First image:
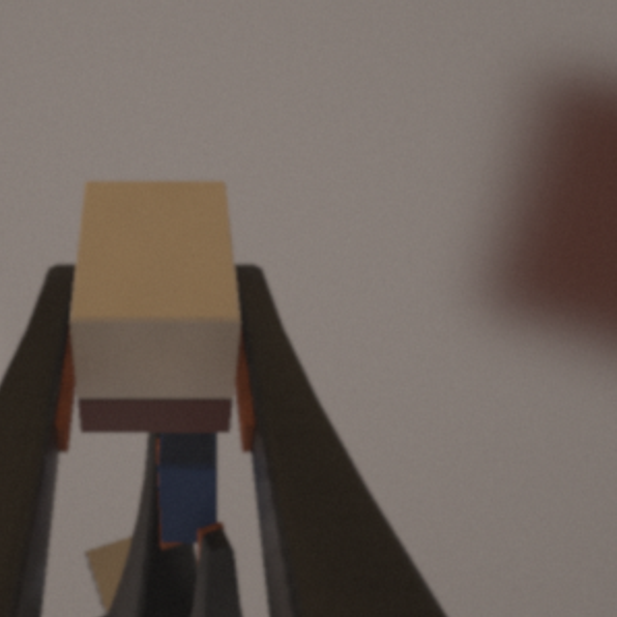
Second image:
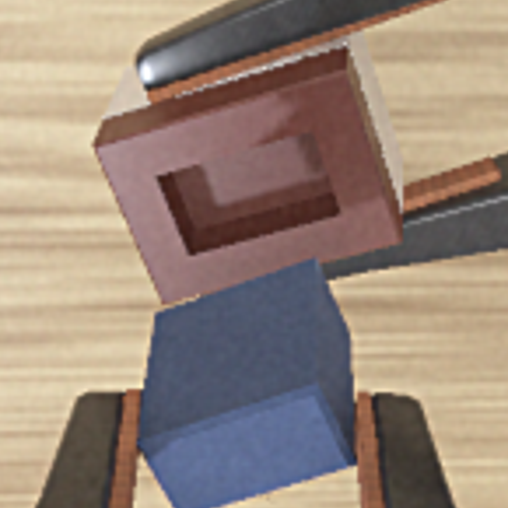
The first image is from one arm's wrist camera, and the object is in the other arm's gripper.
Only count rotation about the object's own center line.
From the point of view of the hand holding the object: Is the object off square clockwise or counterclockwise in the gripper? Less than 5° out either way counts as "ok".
counterclockwise
